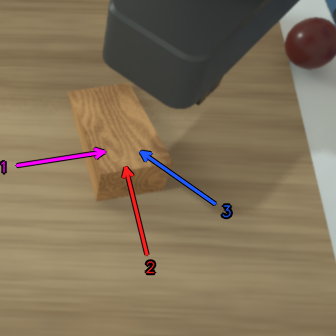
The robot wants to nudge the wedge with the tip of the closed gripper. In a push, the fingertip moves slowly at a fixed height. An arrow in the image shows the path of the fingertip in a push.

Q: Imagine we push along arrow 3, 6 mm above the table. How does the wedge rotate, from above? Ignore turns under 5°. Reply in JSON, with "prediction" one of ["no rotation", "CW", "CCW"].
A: {"prediction": "no rotation"}
